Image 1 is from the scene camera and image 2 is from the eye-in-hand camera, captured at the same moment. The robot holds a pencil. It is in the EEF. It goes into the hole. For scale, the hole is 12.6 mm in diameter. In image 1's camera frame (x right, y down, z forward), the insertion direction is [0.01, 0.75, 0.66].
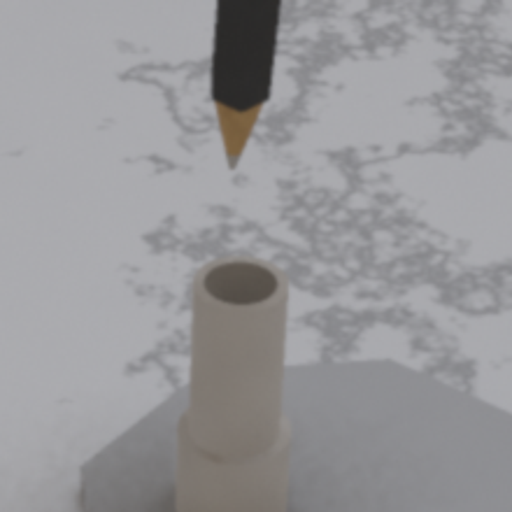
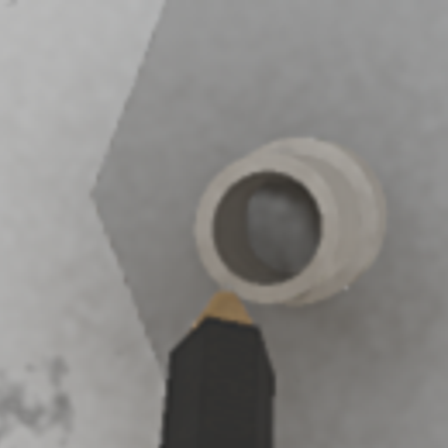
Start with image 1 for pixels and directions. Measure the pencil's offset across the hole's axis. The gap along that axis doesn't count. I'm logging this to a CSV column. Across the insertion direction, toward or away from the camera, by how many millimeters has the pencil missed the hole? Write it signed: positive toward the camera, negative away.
4.8
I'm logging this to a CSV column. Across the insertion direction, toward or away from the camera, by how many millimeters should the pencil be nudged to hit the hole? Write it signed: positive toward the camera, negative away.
-4.8
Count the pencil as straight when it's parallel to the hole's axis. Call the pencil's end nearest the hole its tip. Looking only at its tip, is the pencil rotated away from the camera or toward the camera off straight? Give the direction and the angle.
Away from the camera, 19.3°
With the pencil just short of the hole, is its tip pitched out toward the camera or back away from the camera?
Back away from the camera
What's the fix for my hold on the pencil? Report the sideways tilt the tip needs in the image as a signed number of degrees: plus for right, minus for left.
2.2°
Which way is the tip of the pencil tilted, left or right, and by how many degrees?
Left, 2.2 degrees
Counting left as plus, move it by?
-2.2 mm
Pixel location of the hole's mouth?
(240, 283)
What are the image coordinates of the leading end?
(232, 167)
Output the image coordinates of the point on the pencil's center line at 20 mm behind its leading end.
(240, 86)
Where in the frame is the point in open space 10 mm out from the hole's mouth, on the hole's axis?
(242, 233)
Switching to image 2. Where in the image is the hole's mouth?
(266, 228)
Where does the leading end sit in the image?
(226, 287)
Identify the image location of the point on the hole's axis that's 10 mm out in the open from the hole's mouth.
(256, 231)
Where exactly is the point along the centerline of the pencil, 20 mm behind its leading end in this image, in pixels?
(222, 364)
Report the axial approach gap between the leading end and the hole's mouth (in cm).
2.58
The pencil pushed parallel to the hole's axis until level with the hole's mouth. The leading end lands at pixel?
(256, 275)
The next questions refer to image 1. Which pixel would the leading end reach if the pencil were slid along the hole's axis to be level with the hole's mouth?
(227, 299)
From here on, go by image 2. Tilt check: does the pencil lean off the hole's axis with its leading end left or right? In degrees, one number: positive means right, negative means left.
-6.4
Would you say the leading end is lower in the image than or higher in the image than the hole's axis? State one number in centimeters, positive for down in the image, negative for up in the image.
0.52
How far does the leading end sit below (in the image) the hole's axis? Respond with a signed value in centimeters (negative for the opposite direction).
0.52
